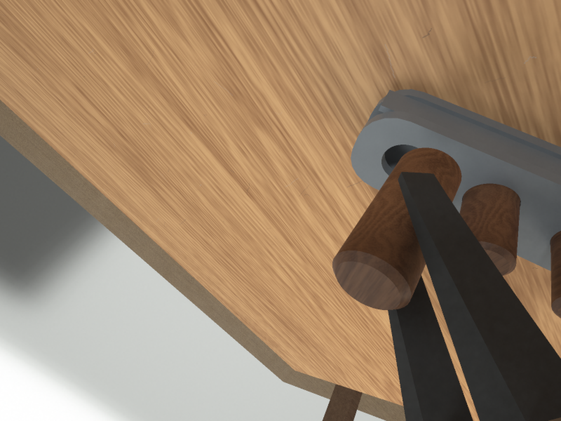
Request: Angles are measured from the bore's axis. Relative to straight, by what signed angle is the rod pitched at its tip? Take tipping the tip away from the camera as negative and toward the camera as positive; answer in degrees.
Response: -3.5°
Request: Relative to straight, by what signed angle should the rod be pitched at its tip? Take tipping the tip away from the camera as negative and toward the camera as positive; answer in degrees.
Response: +3.5°
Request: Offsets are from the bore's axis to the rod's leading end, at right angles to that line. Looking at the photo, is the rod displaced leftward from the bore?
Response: No
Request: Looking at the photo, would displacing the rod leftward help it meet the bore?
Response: Yes
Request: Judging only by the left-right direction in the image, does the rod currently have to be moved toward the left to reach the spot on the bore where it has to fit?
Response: Yes
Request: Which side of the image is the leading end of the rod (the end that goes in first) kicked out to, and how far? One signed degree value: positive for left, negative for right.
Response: -6.3°
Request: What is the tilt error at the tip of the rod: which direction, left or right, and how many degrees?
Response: Right, 6.3°
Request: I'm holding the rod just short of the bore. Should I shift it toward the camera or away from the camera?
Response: I should shift it away from the camera.
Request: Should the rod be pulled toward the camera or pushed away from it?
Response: pushed
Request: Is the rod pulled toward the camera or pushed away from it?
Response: pulled
